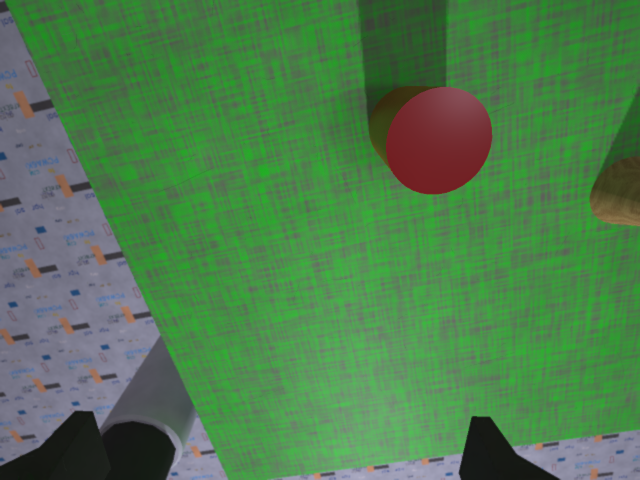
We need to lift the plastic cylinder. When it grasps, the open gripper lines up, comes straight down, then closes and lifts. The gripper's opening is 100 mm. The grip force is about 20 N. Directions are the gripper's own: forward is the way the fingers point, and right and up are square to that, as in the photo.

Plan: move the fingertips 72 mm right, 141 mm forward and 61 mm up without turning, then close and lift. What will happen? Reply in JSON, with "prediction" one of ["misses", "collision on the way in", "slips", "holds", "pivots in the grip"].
{"prediction": "holds"}

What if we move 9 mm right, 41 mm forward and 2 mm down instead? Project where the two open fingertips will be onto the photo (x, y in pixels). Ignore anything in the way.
[185, 347] and [447, 350]

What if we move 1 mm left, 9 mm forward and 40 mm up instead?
[85, 299] and [473, 304]

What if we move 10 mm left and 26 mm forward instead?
[114, 371] and [406, 375]

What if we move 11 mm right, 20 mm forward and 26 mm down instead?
[181, 443] and [464, 447]

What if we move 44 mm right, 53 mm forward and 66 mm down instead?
[286, 440] and [495, 443]

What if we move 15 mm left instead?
[48, 440] and [409, 445]
